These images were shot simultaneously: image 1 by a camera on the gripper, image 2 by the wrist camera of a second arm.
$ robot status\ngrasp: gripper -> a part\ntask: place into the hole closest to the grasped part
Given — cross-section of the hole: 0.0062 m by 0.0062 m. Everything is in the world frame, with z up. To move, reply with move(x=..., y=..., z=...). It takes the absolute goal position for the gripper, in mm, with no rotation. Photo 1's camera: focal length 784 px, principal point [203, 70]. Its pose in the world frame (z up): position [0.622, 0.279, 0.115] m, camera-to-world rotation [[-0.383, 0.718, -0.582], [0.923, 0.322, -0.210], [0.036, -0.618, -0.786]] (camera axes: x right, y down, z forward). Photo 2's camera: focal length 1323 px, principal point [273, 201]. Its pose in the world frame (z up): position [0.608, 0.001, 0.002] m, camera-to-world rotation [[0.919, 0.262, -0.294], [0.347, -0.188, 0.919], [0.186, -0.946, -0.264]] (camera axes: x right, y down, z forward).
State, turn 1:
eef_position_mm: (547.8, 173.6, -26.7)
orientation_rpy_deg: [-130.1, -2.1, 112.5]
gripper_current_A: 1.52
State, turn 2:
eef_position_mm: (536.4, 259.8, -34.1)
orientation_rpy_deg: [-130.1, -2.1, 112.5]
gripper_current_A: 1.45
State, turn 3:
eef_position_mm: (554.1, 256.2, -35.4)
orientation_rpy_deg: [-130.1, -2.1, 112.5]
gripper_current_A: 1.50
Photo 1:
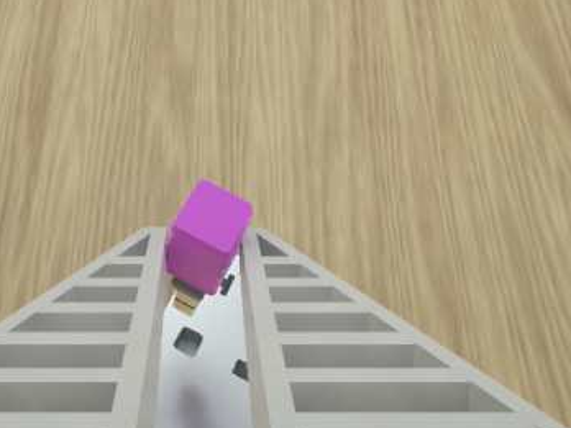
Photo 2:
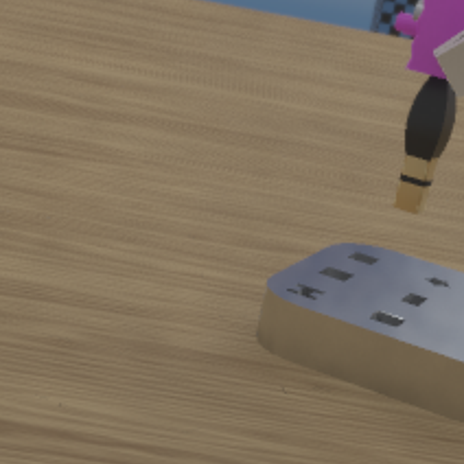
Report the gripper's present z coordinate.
-35.4
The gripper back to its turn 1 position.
move(x=547.8, y=173.6, z=-26.7)
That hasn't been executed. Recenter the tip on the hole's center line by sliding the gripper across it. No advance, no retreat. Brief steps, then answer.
Now at (554.1, 256.2, -35.4)
Move by (0.5, 1.2, 0.0)
x: 554.1 + 0.5 = 554.6
y: 256.2 + 1.2 = 257.4
z: -35.4 + 0.0 = -35.4
Answer: move(x=554.6, y=257.4, z=-35.4)
